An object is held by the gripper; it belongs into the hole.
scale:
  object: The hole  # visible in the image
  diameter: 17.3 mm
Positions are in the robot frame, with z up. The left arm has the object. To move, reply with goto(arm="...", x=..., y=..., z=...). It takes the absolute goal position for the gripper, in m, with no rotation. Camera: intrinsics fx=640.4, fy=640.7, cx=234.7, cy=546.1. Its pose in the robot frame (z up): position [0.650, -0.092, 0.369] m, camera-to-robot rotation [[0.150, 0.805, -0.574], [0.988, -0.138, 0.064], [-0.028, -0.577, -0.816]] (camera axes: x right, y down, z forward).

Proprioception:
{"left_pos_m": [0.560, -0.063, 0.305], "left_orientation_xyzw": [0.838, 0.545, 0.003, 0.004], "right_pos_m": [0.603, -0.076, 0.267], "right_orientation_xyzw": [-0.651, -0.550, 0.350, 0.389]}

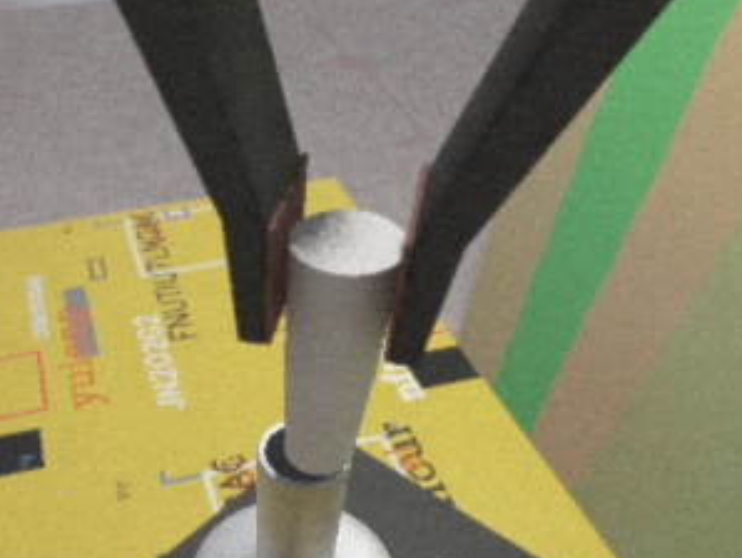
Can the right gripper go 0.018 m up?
goto(arm="right", x=0.603, y=-0.076, z=0.285)
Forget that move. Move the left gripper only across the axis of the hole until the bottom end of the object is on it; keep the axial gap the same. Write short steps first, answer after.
Now at [0.560, -0.063, 0.305]
Move by [-0.004, -0.002, 0.000]
x: 0.560 - 0.004 = 0.556
y: -0.063 - 0.002 = -0.065
z: 0.305 + 0.000 = 0.305
=> goto(arm="left", x=0.556, y=-0.065, z=0.305)
